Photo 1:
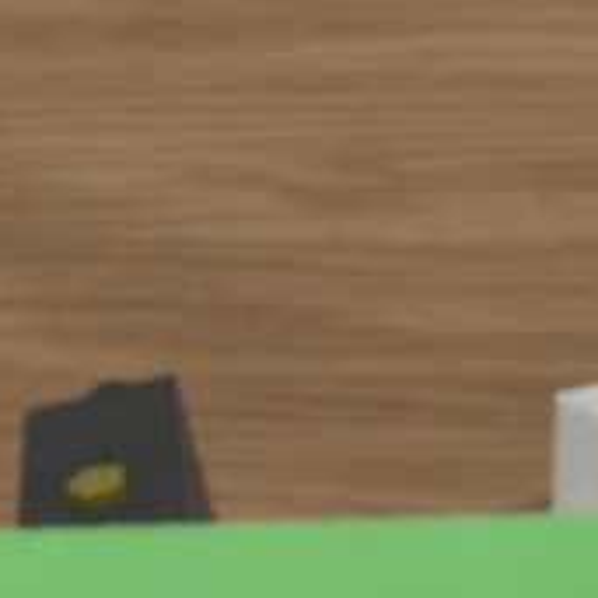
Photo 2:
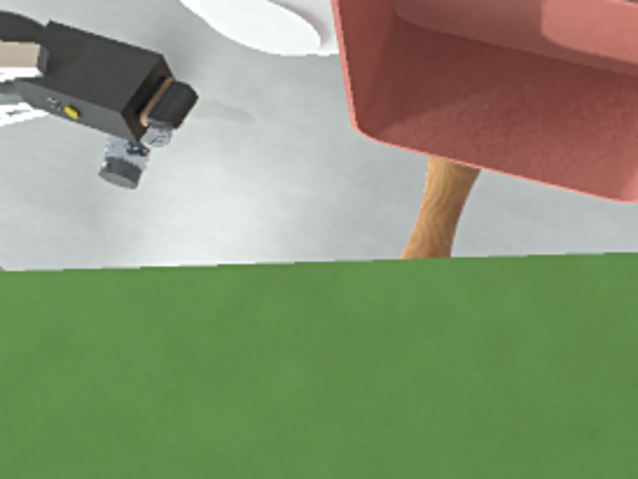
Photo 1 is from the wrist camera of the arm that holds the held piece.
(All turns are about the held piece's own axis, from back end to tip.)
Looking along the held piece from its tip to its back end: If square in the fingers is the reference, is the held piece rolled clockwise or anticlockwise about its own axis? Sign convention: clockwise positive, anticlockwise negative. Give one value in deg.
+14

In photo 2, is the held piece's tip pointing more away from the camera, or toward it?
Toward

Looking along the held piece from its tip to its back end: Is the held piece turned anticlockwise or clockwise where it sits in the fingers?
Clockwise

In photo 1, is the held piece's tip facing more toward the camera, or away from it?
Away

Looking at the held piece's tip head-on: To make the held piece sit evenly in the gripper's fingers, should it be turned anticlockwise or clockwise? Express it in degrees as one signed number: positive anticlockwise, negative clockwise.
+14
